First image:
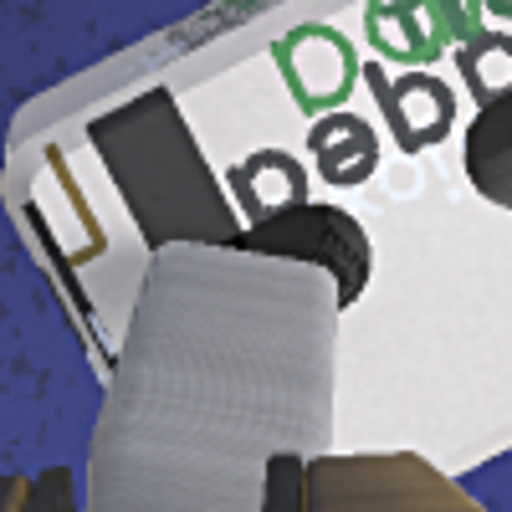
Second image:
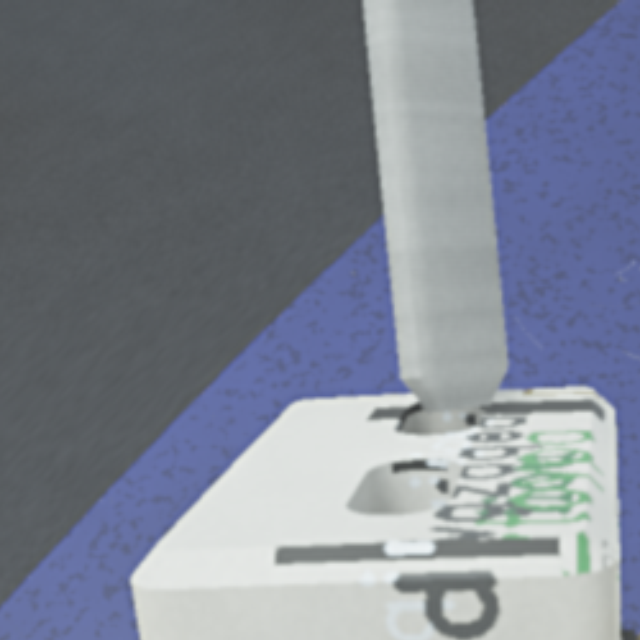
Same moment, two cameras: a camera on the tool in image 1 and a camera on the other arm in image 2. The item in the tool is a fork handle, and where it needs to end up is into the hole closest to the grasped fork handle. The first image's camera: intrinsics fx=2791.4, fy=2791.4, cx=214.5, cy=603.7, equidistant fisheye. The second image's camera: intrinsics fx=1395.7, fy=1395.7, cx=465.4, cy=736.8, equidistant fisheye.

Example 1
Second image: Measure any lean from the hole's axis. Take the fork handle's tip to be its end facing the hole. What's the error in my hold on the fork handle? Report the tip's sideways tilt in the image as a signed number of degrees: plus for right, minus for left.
1.6°

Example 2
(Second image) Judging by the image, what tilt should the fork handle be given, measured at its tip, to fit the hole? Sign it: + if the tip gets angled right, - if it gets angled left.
-1.6°

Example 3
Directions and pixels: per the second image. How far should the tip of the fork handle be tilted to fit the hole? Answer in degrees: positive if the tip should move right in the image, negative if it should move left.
-1.6°

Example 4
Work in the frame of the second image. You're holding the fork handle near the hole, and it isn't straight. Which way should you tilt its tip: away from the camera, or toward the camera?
away

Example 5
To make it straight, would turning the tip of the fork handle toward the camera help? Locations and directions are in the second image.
No

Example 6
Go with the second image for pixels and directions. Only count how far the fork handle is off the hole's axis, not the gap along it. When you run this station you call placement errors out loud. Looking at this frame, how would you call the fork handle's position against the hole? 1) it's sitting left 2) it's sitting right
2

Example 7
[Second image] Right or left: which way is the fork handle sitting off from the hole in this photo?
right

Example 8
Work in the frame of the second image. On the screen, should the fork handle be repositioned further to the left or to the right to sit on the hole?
It should be repositioned further to the left.
